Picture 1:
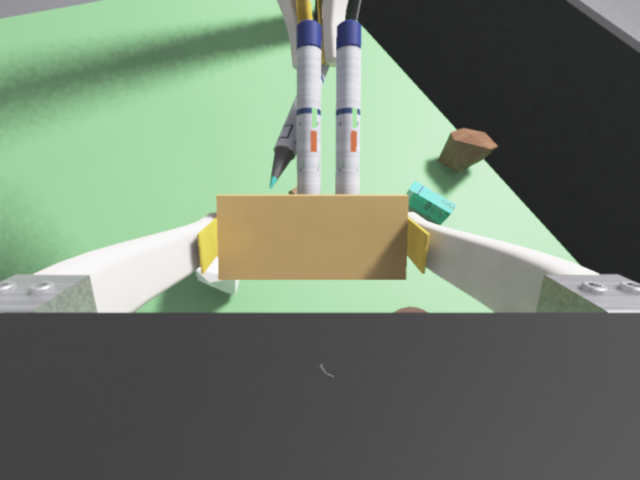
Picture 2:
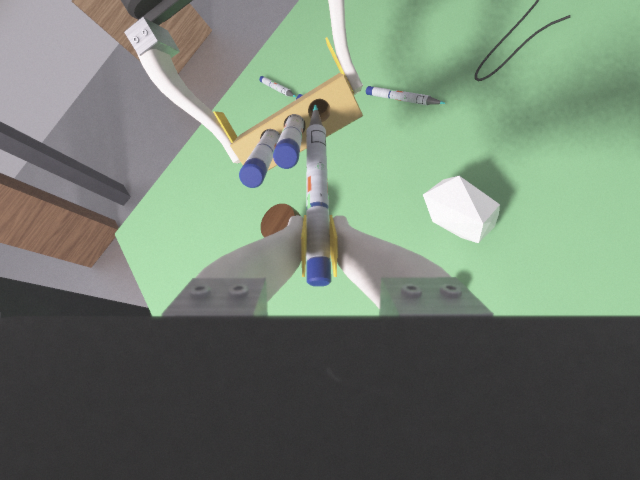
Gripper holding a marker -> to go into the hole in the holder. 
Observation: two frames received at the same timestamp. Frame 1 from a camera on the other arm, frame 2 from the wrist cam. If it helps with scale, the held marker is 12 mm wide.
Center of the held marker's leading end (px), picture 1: [270, 187]
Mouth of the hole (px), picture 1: [270, 194]
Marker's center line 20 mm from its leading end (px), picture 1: [282, 156]
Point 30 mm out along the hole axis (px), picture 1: [269, 133]
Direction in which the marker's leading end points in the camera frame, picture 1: [-0.27, 0.86, -0.43]
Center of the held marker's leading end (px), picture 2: [315, 105]
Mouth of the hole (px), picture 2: [319, 110]
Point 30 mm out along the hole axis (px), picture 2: [320, 117]
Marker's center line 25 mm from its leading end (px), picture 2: [316, 134]
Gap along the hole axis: 3 mm
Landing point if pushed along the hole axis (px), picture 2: [315, 105]
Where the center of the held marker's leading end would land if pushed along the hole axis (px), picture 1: [270, 194]
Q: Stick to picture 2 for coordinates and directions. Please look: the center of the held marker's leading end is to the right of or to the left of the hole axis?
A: Left
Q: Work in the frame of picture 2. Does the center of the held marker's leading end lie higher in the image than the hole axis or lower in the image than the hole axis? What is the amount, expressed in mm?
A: 4 mm higher
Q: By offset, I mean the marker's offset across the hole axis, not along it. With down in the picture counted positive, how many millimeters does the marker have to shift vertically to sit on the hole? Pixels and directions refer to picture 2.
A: 4 mm
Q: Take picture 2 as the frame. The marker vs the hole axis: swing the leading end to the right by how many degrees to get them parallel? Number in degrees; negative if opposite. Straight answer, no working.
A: +0.8
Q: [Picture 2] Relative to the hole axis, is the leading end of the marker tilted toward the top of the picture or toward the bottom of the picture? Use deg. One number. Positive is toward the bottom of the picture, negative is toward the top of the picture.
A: -34.9
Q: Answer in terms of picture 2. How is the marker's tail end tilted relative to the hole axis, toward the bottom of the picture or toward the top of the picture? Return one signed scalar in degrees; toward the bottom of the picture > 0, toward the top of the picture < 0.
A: +34.9
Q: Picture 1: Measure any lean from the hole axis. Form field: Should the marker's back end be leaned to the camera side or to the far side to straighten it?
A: The back end should be leaned 29.7° to the camera side.
